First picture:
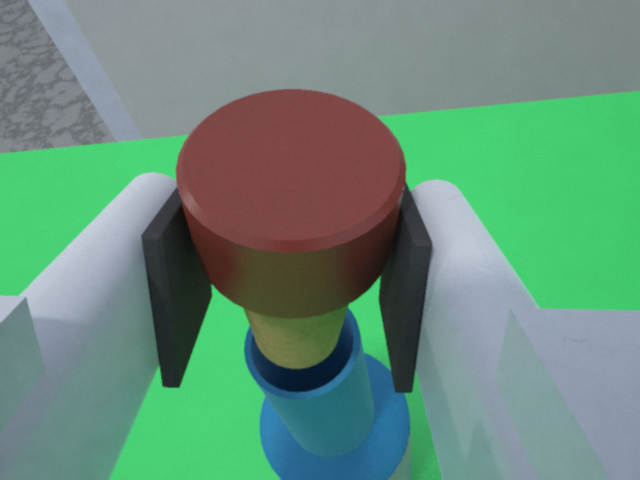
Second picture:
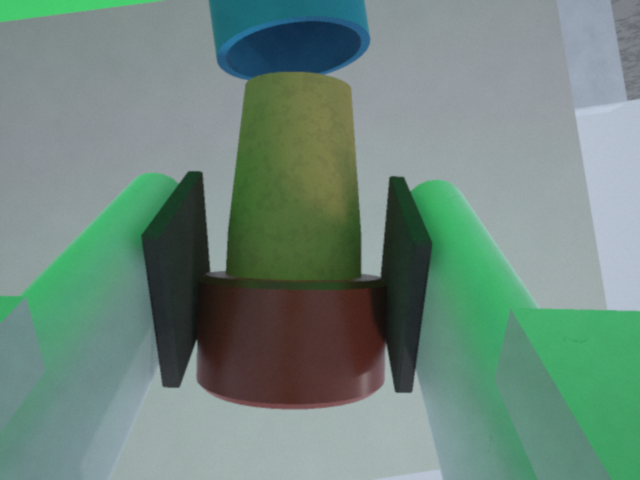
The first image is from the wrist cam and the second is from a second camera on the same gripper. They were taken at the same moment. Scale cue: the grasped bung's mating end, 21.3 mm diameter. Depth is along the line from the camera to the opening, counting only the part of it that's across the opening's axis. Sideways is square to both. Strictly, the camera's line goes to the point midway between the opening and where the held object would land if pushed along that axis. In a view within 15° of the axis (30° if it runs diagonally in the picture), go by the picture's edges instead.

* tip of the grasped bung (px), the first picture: (297, 328)
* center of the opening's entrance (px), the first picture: (301, 341)
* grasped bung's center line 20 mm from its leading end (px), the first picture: (295, 272)
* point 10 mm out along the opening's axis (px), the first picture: (292, 319)
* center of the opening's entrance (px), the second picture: (294, 53)
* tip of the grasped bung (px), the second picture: (298, 89)
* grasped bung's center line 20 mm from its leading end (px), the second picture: (295, 213)
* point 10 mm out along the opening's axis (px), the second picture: (302, 114)
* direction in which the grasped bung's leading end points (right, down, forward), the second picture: [0.02, -1.00, 0.00]
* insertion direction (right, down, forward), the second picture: [-0.14, -0.99, 0.04]
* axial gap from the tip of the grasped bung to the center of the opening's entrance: 5.8 mm
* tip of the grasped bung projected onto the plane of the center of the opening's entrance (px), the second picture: (293, 54)
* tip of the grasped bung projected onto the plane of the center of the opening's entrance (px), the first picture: (302, 340)

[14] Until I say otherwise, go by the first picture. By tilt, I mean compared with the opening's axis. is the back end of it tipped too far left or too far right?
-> right

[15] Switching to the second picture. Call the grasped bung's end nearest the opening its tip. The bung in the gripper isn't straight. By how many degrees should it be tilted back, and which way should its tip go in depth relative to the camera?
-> 2°, tip away from the camera
